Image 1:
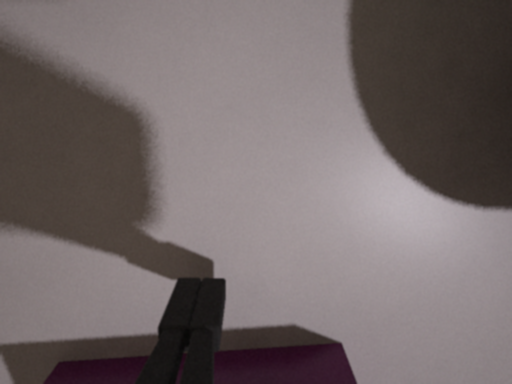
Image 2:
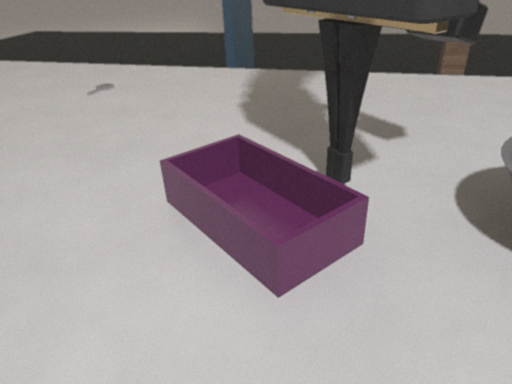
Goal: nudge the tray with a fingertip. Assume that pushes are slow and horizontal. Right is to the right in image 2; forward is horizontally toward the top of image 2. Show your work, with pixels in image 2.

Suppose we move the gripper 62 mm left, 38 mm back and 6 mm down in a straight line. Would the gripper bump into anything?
Path of the gripper's tip: [337, 178] to [253, 217]
Height above the table: 8 mm to 2 mm
After 34 mm, a finger hits the tray at [302, 201].
Answer: Yes.
